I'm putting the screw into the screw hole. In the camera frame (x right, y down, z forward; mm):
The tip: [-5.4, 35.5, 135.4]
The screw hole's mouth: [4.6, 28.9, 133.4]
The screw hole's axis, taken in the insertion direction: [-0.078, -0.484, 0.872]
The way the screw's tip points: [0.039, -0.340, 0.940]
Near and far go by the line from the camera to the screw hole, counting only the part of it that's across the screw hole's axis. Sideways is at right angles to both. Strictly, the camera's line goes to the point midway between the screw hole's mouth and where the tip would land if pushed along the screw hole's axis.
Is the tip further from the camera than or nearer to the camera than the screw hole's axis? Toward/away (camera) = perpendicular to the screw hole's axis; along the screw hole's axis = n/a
further
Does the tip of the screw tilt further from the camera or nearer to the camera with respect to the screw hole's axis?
further
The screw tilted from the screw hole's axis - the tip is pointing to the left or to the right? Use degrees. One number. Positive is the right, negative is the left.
+5.9
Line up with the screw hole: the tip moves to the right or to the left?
right
